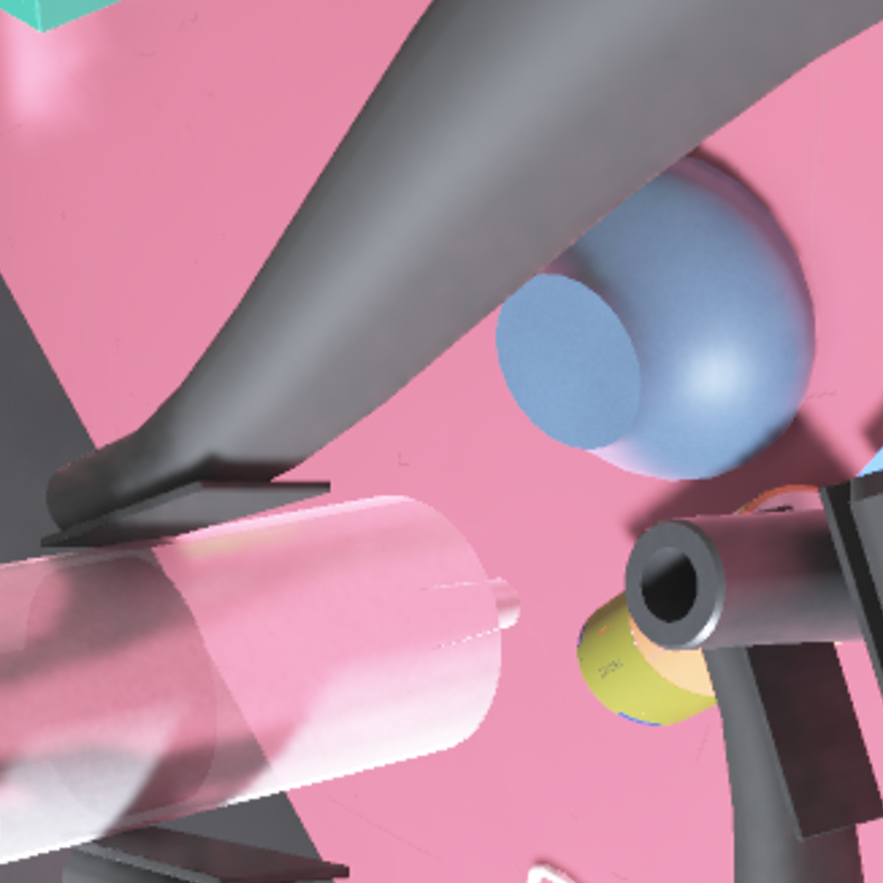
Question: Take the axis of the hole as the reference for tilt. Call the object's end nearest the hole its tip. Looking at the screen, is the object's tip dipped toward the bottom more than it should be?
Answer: No
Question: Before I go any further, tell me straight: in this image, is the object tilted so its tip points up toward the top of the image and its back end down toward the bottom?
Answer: Yes
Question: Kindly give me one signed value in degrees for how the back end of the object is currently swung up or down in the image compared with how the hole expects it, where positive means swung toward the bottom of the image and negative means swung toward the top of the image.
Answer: +7°
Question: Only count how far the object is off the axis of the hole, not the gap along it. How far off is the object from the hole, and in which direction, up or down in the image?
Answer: 0.6 mm down
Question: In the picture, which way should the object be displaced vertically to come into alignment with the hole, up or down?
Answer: Up
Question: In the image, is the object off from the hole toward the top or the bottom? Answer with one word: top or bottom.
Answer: bottom
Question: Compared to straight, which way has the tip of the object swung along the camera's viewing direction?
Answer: Away from the camera
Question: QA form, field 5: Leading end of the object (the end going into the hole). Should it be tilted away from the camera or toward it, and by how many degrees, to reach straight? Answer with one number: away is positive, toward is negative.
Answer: -8°
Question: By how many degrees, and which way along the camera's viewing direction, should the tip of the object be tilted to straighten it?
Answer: 8° toward the camera
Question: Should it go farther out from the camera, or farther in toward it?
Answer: Farther in toward the camera, 11.0 mm.
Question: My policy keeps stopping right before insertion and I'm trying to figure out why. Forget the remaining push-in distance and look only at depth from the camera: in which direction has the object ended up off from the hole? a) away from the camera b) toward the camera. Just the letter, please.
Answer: a
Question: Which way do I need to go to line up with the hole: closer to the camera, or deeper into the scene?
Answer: Closer to the camera.
